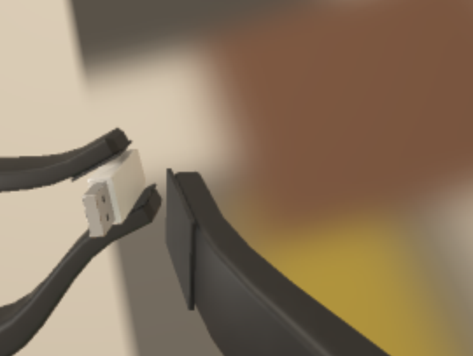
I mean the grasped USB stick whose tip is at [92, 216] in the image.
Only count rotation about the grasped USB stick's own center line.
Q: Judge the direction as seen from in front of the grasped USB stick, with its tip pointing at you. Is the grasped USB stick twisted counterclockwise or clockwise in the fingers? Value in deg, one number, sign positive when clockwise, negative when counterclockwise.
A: 18
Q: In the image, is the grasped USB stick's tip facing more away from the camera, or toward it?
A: toward
